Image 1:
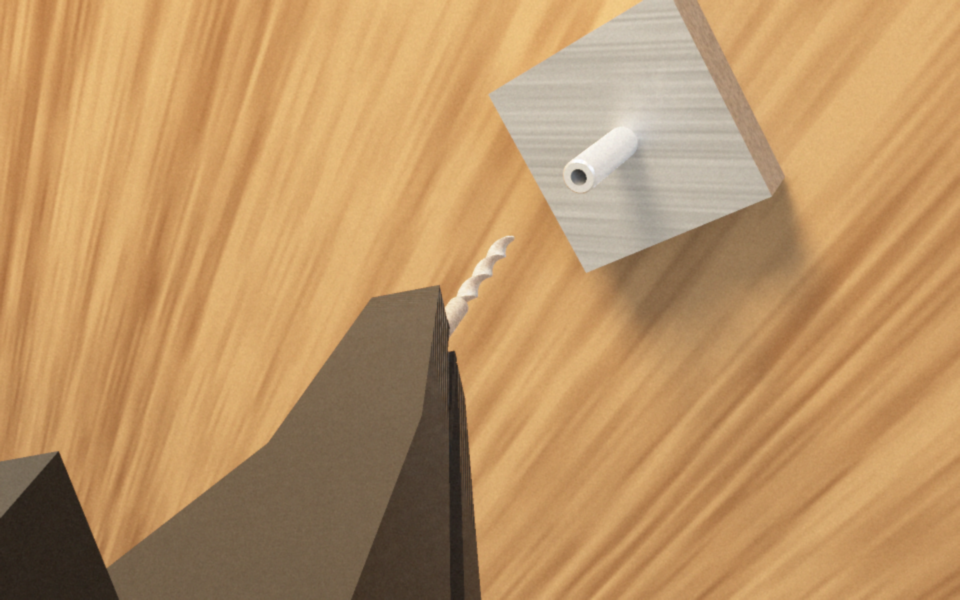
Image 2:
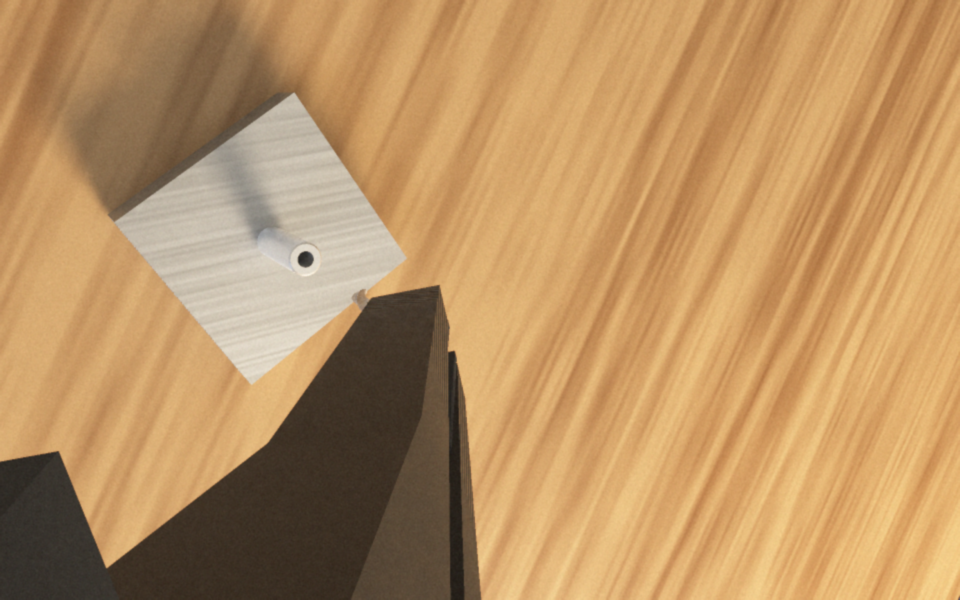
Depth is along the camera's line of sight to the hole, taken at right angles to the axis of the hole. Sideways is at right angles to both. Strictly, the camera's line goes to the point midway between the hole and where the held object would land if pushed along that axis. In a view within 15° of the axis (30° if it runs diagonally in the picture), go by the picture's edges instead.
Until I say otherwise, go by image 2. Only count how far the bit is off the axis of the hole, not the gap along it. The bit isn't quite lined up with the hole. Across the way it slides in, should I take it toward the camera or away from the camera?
away
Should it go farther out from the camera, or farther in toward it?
Farther out from the camera, 1 mm.
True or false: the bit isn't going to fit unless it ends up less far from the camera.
False
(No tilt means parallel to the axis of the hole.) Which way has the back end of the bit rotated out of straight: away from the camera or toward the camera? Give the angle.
Toward the camera, 9°
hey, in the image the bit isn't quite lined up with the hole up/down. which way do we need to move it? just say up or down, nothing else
up
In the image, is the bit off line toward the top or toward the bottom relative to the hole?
Toward the bottom
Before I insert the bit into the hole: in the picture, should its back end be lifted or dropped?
Lifted
